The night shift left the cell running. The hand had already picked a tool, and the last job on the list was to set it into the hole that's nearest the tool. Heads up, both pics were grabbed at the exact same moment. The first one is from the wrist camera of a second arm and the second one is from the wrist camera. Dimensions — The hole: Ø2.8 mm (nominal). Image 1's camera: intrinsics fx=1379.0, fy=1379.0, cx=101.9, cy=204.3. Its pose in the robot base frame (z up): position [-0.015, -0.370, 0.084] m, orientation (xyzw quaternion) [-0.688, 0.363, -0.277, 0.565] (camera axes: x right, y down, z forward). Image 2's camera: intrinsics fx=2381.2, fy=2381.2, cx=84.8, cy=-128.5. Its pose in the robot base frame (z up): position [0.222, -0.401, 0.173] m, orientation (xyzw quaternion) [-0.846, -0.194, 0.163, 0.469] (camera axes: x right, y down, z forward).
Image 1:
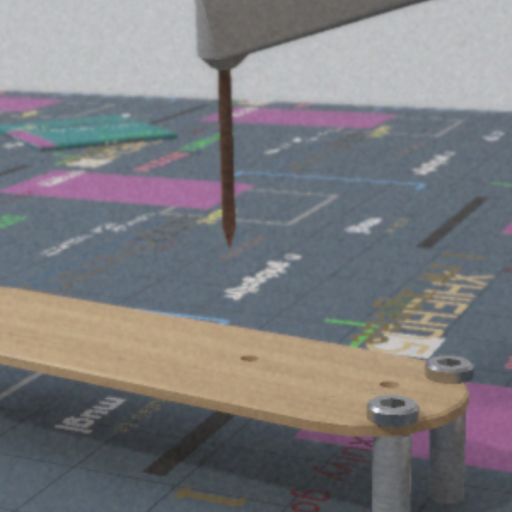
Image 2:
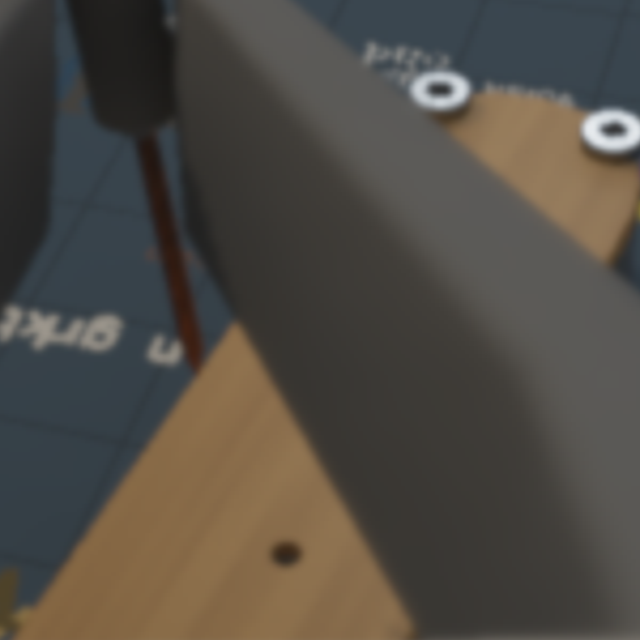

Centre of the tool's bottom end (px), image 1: [229, 247]
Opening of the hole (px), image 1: [249, 358]
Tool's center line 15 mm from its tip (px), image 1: [226, 144]
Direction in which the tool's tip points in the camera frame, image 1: [0.06, 0.95, 0.30]
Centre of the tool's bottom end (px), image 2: [198, 375]
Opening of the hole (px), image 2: [286, 553]
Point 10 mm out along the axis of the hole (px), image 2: [280, 468]
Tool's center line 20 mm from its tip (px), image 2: [155, 184]
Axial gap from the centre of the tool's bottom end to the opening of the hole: 18.5 mm
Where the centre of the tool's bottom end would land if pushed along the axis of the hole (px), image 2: [213, 535]
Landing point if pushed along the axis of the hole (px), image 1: [230, 371]
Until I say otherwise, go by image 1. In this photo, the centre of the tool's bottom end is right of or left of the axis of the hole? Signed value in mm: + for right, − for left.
-2.8
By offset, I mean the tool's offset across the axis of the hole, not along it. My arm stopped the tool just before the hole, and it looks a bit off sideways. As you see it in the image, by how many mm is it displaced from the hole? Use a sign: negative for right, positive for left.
+2.8 mm
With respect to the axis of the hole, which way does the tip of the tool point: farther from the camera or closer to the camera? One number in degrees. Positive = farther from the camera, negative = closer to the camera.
6
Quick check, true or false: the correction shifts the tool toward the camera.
False
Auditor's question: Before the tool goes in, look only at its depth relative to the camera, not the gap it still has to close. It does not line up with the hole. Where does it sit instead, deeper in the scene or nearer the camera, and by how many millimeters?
Nearer the camera, 6.0 mm
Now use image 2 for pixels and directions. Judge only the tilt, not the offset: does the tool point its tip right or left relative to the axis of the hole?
Right
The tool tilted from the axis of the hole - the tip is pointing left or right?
Right
